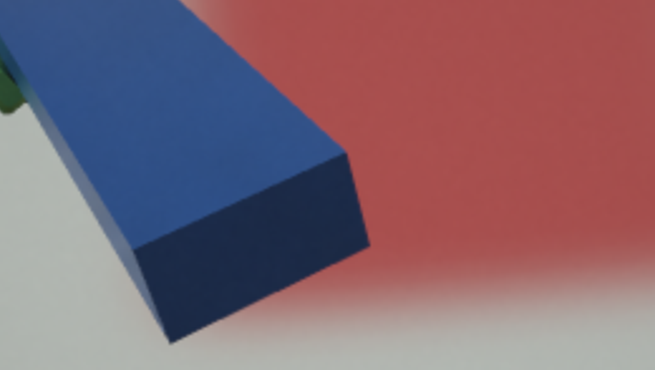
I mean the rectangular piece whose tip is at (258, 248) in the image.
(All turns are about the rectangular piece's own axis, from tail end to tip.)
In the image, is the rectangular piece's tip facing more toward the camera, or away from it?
toward
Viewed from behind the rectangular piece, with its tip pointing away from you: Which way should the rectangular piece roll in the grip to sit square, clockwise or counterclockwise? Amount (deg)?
clockwise, 20 degrees
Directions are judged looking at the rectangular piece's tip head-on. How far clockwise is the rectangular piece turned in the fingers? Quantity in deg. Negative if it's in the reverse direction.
20
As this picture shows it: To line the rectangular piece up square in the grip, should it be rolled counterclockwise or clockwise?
counterclockwise
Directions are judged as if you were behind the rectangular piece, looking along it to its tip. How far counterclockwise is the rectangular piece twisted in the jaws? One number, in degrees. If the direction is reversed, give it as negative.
20
